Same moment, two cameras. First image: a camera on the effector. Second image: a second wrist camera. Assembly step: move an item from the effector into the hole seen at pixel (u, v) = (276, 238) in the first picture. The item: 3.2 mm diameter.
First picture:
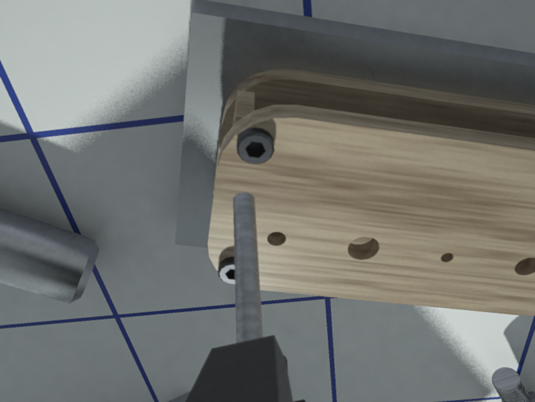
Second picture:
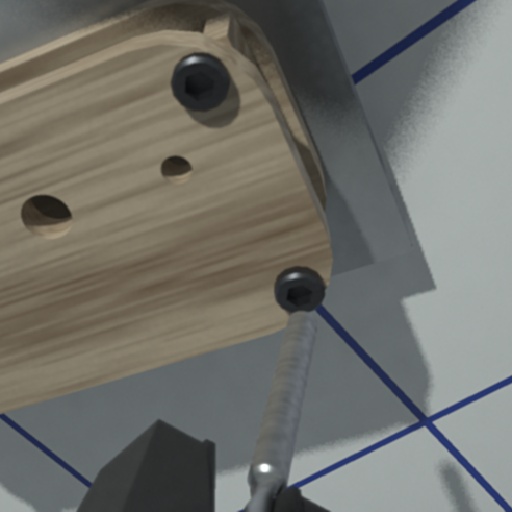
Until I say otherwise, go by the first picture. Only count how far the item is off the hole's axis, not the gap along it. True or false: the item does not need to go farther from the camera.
False
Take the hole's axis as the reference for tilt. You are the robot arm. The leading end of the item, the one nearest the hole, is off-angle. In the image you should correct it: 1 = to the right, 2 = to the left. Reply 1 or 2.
1
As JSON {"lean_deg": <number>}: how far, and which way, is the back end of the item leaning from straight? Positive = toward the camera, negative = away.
{"lean_deg": -12}
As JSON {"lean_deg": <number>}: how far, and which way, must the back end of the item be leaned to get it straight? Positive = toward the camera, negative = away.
{"lean_deg": 12}
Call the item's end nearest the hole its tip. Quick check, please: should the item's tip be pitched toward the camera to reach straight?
No
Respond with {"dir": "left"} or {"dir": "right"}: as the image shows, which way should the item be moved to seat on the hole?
{"dir": "right"}
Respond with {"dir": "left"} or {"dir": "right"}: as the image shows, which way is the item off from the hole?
{"dir": "left"}
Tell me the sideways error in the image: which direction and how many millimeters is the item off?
Left, 5 mm
